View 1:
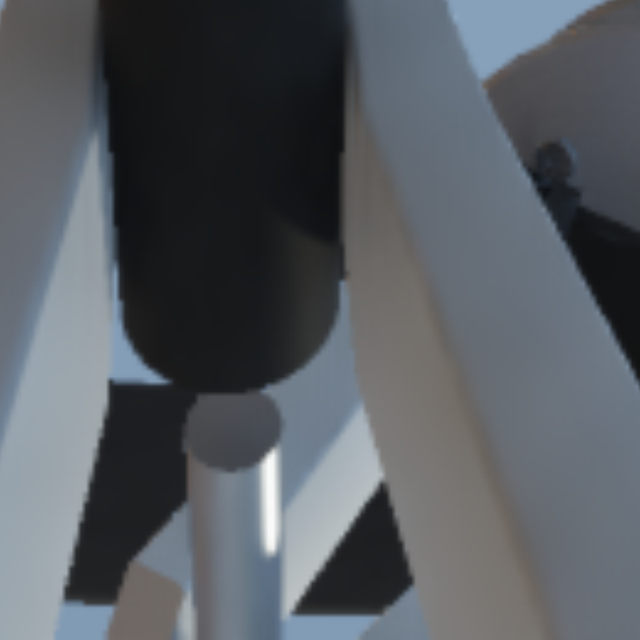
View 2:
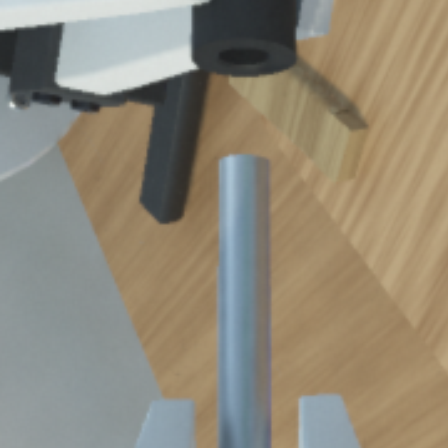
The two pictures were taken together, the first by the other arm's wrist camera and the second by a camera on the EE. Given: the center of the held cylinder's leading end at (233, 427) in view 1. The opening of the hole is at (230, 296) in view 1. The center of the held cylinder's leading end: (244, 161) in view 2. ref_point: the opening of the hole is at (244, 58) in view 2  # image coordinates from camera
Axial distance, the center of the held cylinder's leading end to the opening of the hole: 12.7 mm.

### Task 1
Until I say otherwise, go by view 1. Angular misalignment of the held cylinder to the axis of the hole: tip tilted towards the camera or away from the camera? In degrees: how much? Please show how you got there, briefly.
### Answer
Tip at (233, 427)
20 mm back along its center line: (238, 606)
If it were straight, that would be at (238, 606)
The difference has a component of 0.7 px away from the camera
At about 15.0 px/mm, that's 0.7 / 15.0 = 0.0 mm
Its tail end leans asin(0.0 / 20) = 0° that way
So: 0°

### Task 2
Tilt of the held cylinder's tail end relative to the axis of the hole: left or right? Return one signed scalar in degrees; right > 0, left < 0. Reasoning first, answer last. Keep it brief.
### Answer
Tip at (233, 427)
20 mm back along its center line: (238, 606)
If it were straight, that would be at (238, 606)
The difference has a component of 0.5 px right
At about 15.64 px/mm, that's 0.5 / 15.64 = 0.0 mm
Its tail end leans asin(0.0 / 20) = 0° that way
So: 0
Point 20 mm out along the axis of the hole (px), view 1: (235, 495)
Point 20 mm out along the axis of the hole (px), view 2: (244, 223)
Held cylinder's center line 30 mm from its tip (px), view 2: (244, 428)
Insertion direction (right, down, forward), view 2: [-0.04, -0.96, 0.29]
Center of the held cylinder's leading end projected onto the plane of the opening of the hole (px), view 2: (244, 58)
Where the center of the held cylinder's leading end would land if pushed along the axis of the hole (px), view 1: (230, 296)

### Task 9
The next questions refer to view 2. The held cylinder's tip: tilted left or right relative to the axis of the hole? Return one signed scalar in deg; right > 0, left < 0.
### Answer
0
